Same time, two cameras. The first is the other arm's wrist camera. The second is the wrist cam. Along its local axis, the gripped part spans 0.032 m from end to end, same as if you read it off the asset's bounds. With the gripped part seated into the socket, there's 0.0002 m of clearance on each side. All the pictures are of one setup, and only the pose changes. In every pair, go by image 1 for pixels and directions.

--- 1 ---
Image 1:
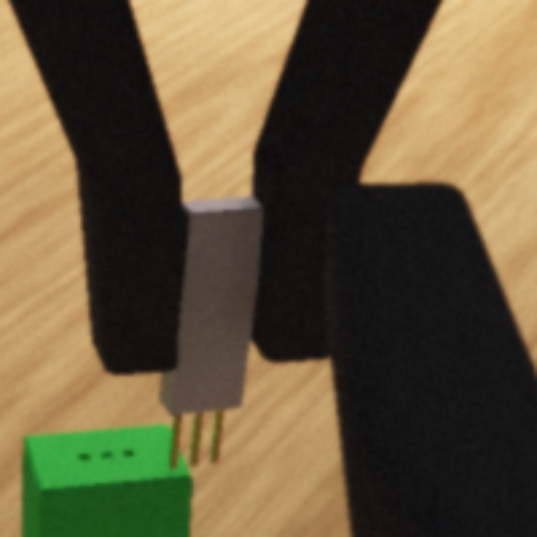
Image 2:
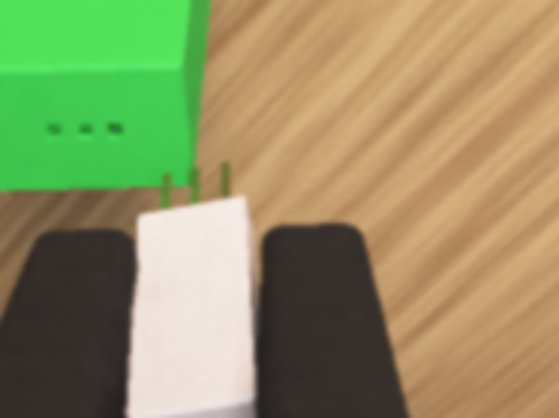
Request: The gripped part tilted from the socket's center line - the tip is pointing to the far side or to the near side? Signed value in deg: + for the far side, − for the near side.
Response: -1
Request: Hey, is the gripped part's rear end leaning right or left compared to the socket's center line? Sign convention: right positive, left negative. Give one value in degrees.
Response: 3
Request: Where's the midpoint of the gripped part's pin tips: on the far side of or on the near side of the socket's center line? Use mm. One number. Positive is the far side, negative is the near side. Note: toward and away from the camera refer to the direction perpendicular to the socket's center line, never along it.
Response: -1.8
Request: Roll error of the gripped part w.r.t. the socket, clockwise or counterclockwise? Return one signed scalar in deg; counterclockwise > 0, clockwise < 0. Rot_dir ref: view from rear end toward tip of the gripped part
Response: 9
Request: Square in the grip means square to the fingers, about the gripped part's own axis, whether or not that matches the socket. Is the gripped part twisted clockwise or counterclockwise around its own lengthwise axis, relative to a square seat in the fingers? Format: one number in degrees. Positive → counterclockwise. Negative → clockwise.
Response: 9
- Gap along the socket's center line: 0.3 mm

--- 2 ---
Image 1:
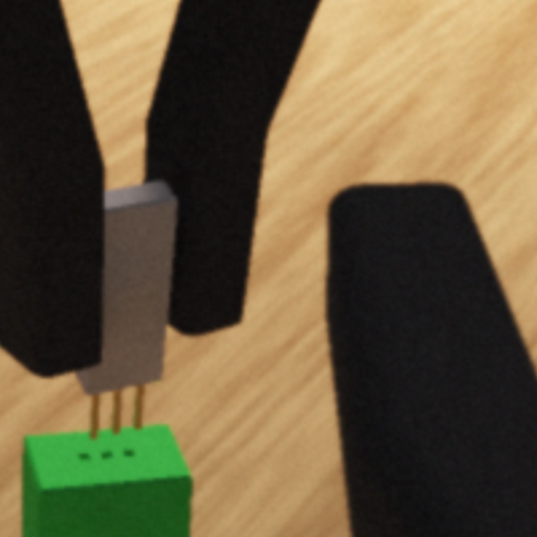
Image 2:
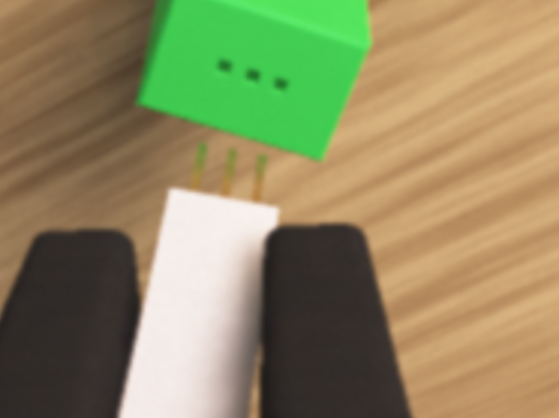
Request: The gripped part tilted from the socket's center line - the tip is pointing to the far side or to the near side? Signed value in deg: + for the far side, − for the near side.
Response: 12
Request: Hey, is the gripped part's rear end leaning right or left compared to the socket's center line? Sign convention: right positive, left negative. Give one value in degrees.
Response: 1
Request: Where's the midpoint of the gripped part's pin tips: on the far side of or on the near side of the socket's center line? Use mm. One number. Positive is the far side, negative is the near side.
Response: -4.4
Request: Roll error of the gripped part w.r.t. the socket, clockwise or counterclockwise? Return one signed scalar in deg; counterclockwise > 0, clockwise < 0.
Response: 9
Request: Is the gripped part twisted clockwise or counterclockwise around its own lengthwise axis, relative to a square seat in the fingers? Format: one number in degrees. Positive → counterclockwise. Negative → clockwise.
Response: -11
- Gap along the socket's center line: 5.7 mm

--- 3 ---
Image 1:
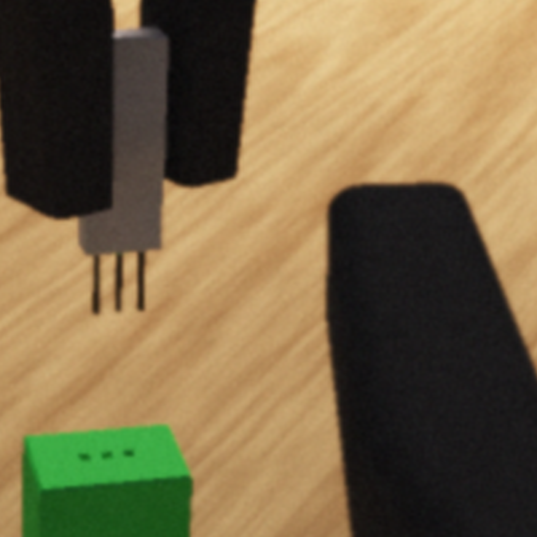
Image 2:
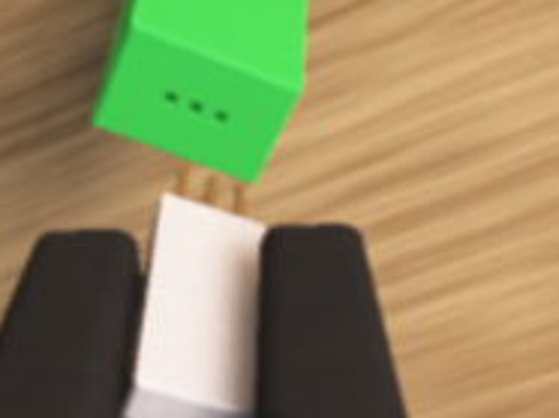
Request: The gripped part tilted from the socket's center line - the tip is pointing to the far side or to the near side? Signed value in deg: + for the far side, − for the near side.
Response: -3
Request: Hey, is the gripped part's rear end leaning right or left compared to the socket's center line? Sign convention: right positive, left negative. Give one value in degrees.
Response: -1
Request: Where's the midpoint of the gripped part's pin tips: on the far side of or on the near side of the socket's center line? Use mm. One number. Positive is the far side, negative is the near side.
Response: 3.8
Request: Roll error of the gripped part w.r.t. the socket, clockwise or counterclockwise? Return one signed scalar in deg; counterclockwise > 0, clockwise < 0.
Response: 3
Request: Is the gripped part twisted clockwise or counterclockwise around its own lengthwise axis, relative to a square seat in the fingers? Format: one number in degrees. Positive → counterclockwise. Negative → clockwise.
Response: -22
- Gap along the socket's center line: 16.3 mm
